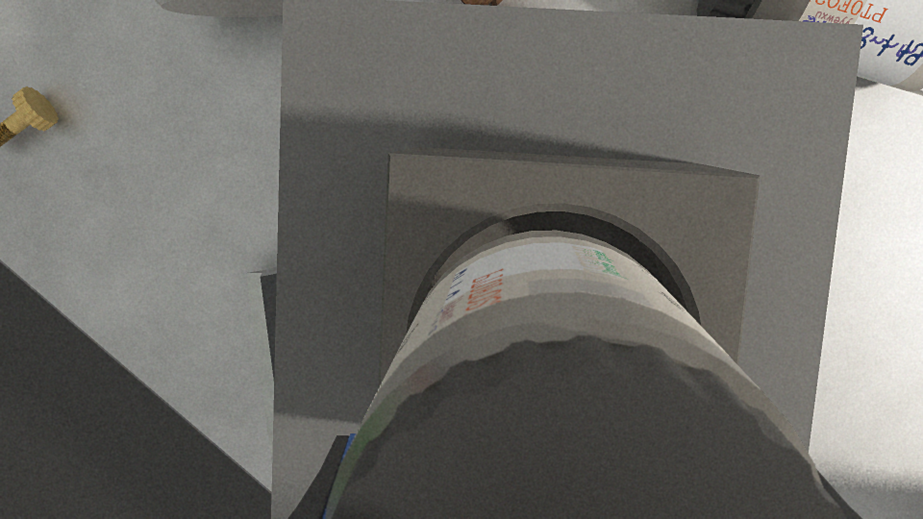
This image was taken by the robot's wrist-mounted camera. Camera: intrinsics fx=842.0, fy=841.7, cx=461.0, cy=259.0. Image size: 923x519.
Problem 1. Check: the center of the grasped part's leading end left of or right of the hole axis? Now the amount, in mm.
Left, 2.1 mm

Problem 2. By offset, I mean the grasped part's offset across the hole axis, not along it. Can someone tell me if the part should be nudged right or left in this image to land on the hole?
It should be nudged right.

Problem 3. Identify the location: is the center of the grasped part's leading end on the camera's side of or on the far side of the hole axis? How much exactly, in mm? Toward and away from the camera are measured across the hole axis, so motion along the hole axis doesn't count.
Camera's side, 0.4 mm

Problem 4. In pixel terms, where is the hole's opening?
(552, 351)

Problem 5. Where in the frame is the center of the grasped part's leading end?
(545, 366)

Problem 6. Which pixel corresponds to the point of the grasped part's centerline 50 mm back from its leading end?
(558, 455)

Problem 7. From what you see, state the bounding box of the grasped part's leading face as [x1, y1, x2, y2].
[417, 238, 676, 488]

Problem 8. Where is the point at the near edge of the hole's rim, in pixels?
(530, 214)

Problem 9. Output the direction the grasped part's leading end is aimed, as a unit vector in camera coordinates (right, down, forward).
[0.06, -0.15, 0.99]

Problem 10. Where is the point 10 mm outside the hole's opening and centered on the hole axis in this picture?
(554, 363)

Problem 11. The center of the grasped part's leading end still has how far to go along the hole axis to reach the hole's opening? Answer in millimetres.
13.1 mm

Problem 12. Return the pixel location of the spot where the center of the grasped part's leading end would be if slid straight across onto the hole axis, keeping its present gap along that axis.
(555, 367)

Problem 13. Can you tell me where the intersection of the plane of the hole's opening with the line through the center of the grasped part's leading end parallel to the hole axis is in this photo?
(543, 350)

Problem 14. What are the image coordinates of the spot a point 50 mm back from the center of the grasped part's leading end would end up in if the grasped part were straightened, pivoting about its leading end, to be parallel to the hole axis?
(558, 455)
